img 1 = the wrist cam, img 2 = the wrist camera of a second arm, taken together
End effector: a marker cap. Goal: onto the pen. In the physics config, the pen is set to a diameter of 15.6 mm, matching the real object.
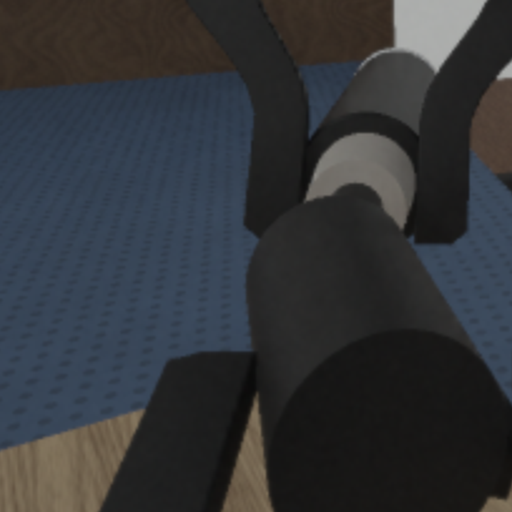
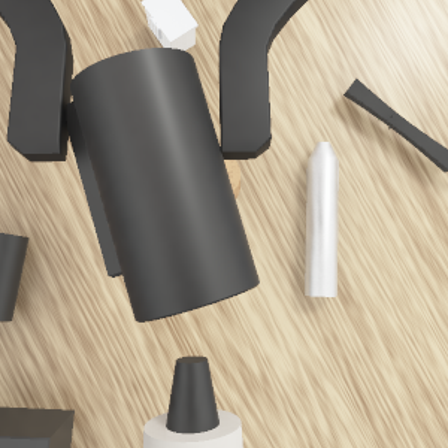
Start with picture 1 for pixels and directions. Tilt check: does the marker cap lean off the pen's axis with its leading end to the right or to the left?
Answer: left

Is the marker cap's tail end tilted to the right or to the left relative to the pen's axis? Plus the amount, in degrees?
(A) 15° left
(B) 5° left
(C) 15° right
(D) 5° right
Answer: C

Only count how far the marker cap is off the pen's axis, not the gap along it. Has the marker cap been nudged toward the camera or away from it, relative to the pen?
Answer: Away from it

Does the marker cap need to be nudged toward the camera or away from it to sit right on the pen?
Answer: Toward it

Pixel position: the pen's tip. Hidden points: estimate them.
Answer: (347, 232)

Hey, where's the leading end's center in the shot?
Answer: (330, 276)

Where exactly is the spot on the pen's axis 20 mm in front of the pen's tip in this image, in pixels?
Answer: (325, 293)

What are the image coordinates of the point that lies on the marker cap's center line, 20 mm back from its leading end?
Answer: (357, 354)

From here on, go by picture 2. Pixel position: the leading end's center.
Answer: (199, 302)

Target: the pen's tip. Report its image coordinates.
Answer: (191, 359)

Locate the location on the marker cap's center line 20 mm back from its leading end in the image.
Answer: (163, 177)

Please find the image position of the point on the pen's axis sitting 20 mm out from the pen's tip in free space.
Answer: (189, 223)

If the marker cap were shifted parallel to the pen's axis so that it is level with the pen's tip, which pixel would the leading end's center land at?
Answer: (200, 355)

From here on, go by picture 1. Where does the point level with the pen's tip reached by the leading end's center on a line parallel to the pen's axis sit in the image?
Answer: (338, 253)

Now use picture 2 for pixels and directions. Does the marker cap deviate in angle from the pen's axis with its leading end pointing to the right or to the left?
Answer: right

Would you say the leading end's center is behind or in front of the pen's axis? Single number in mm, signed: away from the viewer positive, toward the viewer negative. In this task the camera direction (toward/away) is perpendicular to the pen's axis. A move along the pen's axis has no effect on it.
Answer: 3

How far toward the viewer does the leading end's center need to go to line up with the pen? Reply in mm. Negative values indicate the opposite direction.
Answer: 3
